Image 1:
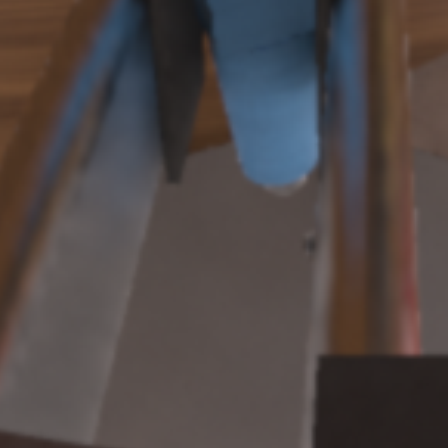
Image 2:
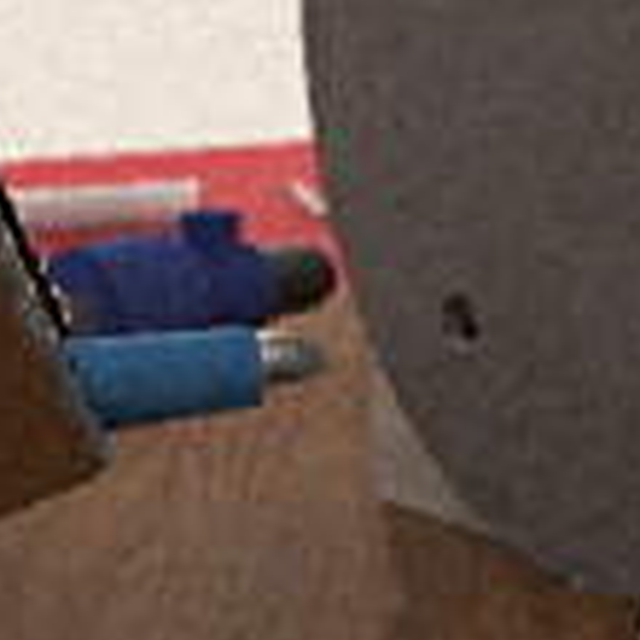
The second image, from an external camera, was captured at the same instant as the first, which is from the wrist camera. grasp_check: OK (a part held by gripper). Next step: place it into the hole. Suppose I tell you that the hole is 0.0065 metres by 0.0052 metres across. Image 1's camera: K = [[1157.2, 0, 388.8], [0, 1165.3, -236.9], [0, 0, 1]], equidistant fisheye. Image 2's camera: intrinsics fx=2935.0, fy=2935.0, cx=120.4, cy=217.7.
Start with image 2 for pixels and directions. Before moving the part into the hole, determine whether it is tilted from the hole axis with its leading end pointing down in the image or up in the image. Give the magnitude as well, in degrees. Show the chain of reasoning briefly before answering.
Leading end at [319, 359]
20 mm back along its center line: [122, 382]
If it were straight, that would be at [136, 385]
The difference has a component of 4.7 px up in the image
At about 10.23 px/mm, that's 4.7 / 10.23 = 0.5 mm
Its rear end leans asin(0.5 / 20) = 1° that way, so its leading end points down in the image
Final answer: Down, 1 deg
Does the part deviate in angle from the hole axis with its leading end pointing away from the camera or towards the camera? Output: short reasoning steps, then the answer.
If it were straight, the part would be seen about 63° from end-on
It's seen about 78° from end-on
Its rear end leans 78 - 63 = 15° away from the camera, so its leading end points towards the camera
Final answer: Towards
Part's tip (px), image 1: [283, 186]
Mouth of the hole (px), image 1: [327, 240]
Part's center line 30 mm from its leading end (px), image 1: [264, 38]
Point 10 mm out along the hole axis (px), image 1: [306, 211]
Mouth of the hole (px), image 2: [458, 326]
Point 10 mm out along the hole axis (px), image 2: [372, 338]
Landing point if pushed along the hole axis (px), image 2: [462, 338]
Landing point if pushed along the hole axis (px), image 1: [319, 235]
